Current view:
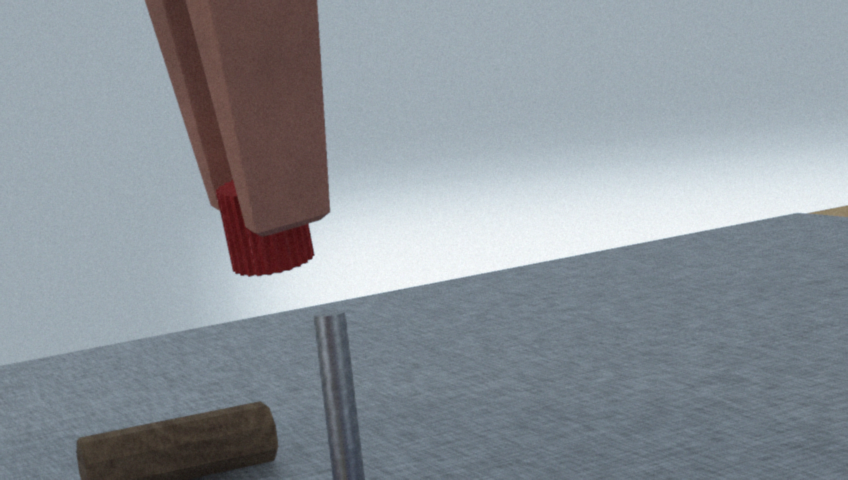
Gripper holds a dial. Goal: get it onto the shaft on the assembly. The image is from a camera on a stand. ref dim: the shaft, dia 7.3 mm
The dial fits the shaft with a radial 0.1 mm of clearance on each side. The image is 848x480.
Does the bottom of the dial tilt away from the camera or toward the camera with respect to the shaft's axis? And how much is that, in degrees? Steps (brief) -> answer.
If it were straight, the dial would be seen about 82° from end-on
It's seen about 73° from end-on
Its rear end leans 82 - 73 = 9° toward the camera, so its bottom points away from the camera
Final answer: Away, 9°
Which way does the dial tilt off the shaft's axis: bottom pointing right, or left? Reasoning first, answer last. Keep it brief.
Bottom at (273, 261)
10 mm back along its center line: (265, 219)
If it were straight, that would be at (268, 217)
The difference has a component of 3.2 px left
At about 4.53 px/mm, that's 3.2 / 4.53 = 0.7 mm
Its rear end leans asin(0.7 / 10) = 4° that way, so its bottom points right
Final answer: Right
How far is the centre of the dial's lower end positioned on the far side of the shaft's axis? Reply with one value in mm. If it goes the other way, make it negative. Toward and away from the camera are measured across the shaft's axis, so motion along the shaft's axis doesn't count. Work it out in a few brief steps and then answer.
Bottom at (273, 261), shaft at (329, 312)
Gap along the axis ≈ 13.1 mm
Pushed straight on, it lands at (280, 319)
Its miss has a component of 0.0 px toward the camera
Scale that way ≈ 0.82 px/mm
Offset = 0.0 / 0.82 = 0.0 mm
Final answer: 0.0
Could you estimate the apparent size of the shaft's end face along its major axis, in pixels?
32 px
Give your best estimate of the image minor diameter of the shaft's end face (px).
6 px
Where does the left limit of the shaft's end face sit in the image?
(313, 314)
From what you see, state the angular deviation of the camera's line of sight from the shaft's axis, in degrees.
79°
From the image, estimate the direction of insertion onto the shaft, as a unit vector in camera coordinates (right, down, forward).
[0.11, 0.98, 0.14]
